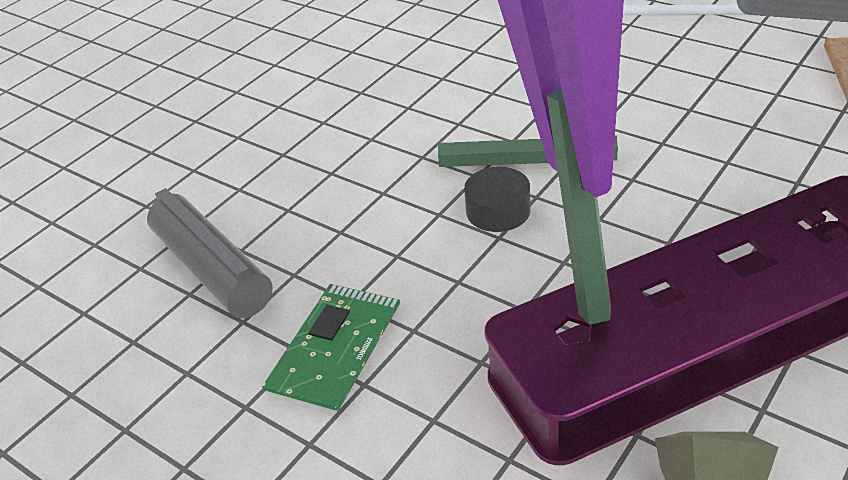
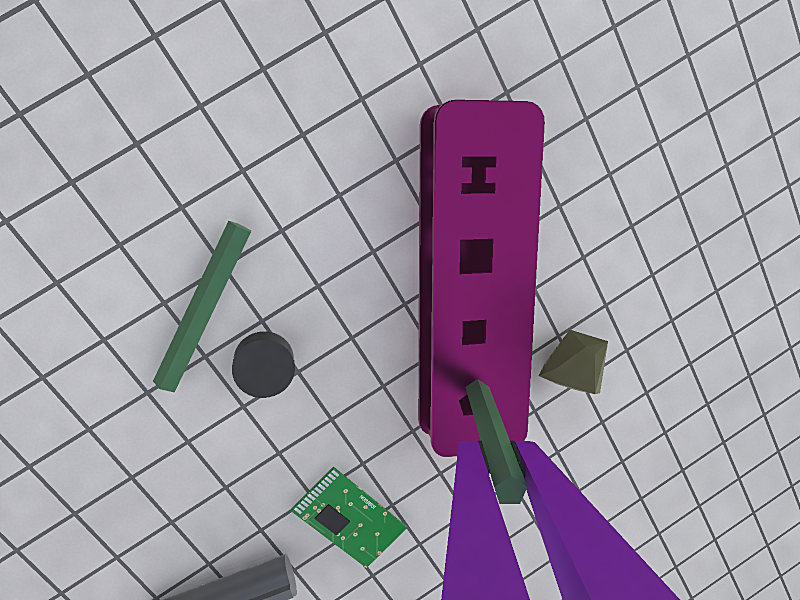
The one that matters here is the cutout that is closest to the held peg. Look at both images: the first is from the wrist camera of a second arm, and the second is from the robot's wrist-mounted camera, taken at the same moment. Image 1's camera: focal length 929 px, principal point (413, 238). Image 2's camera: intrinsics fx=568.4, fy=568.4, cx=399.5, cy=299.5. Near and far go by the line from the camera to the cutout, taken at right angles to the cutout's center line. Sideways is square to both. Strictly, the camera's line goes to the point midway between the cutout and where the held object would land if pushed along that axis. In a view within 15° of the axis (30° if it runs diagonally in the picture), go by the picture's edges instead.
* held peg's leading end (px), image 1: (596, 314)
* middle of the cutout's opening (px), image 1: (573, 330)
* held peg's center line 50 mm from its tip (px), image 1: (574, 151)
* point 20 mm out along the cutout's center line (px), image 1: (574, 277)
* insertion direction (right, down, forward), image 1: [0.10, 0.75, 0.66]
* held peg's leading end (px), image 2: (477, 390)
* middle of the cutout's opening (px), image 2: (472, 403)
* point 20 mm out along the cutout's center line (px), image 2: (491, 426)
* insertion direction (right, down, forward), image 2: [-0.22, -0.23, 0.95]
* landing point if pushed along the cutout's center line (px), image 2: (474, 387)
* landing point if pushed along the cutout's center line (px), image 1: (595, 322)
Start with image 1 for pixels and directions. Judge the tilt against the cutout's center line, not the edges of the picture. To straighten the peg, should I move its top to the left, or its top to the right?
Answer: Top to the right
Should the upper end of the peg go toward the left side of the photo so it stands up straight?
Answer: No
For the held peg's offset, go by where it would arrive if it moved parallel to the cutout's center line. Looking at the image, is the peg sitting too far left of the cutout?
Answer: No
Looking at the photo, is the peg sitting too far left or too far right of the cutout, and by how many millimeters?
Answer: Too far right, 6.0 mm
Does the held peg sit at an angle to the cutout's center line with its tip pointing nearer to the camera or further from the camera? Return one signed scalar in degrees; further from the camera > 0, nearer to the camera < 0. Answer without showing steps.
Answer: -10
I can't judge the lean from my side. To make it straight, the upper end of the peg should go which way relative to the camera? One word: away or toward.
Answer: toward
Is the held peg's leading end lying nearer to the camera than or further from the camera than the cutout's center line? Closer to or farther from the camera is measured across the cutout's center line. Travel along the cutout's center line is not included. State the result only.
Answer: further
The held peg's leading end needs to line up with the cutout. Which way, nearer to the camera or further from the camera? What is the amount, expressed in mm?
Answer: nearer, 3.2 mm
